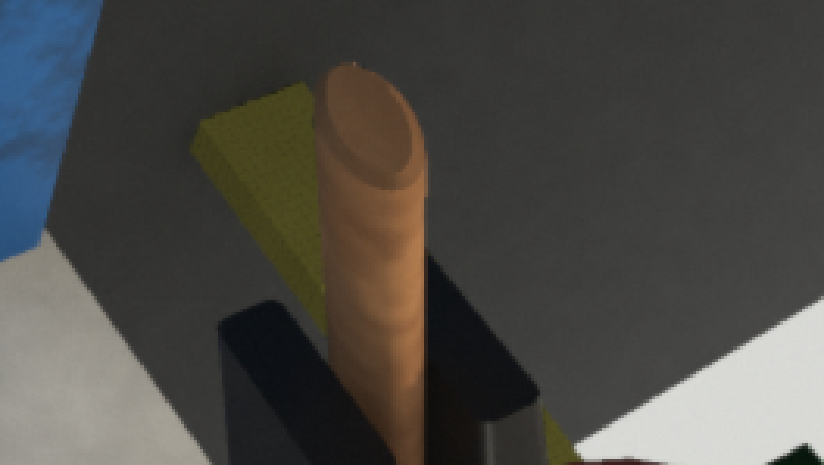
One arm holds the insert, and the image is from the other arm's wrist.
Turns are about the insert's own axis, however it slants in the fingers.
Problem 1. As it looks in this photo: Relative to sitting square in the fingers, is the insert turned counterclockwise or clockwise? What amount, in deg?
clockwise, 8 degrees
